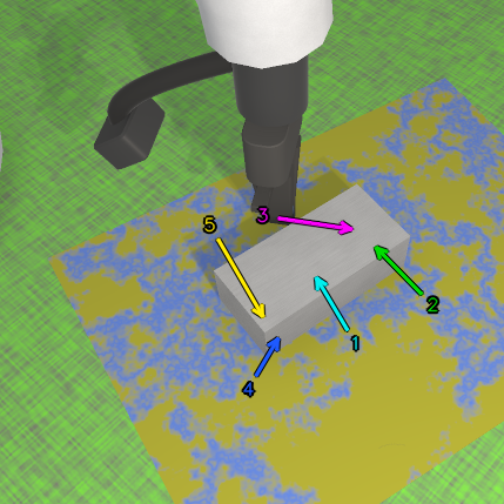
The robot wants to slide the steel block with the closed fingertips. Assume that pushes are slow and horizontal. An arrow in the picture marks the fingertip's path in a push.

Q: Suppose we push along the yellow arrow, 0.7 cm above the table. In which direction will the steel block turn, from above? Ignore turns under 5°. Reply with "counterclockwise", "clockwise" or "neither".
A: counterclockwise
